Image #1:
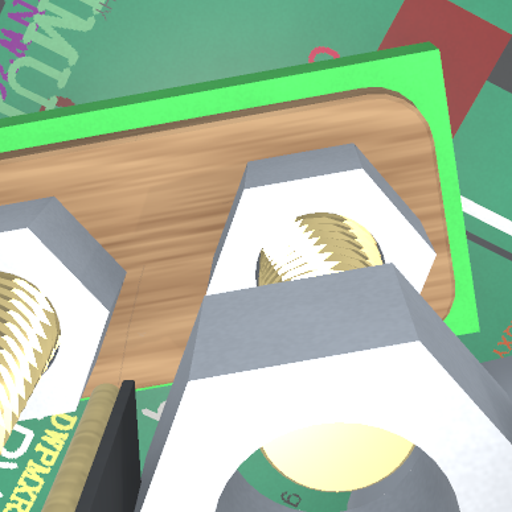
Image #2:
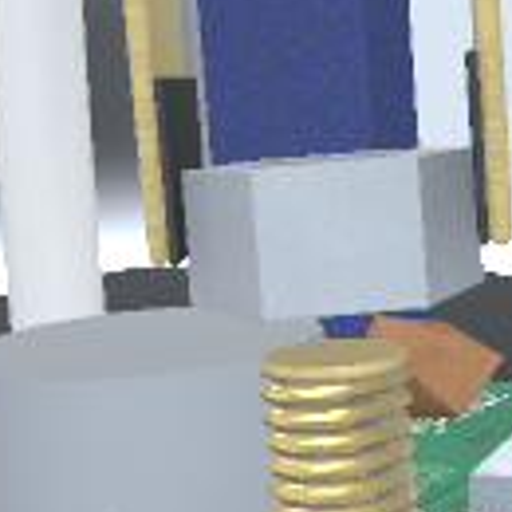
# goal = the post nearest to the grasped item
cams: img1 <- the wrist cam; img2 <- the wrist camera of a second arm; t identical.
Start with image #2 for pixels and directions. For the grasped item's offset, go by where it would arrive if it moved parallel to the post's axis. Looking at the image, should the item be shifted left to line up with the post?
Yes

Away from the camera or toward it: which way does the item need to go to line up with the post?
away

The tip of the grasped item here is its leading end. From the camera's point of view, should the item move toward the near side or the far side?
Toward the far side.

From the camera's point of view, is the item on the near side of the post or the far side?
The near side.
